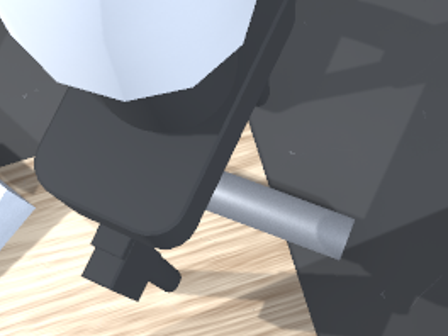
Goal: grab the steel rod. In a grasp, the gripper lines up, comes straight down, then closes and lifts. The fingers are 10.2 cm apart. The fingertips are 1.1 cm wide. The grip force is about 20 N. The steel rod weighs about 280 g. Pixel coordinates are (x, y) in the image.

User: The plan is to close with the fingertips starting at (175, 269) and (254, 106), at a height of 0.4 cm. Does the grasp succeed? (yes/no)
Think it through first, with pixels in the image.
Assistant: Way in: clear.
The fingers overlap it by 1.9 cm from their tips.
Width at the pads: 2.3 cm
Once gripped, the pads press on it head-on.
Weight: about 280 g
Center of mass: (276, 213), 3.9 cm horizontally from the middle of where it's gripped
The pads can hold that.
Answer: yes
